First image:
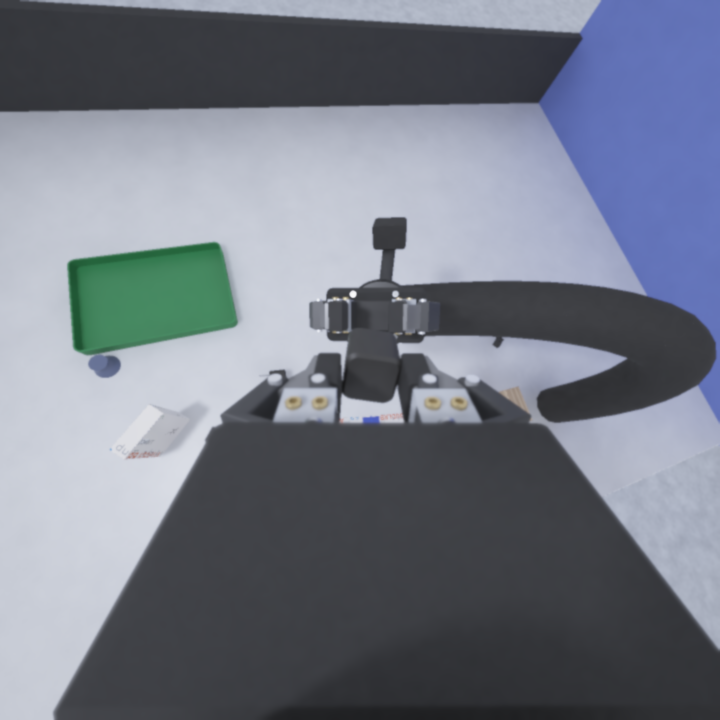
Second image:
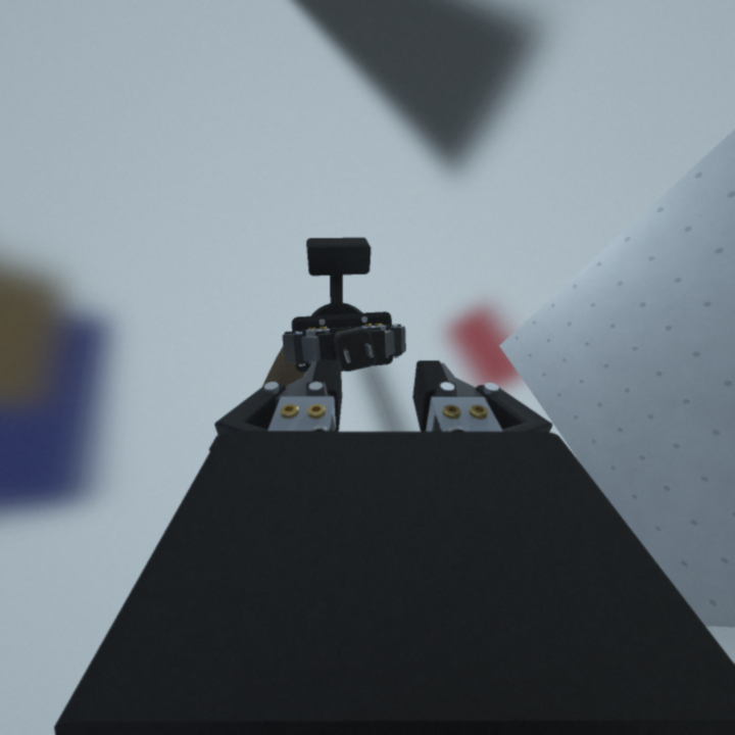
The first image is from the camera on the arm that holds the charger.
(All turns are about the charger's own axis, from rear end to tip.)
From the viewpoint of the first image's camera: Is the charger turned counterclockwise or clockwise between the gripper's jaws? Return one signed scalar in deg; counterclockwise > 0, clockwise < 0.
-8

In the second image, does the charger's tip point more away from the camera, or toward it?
toward

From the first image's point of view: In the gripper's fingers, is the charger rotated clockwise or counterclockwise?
clockwise

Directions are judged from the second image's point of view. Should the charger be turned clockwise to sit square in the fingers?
yes
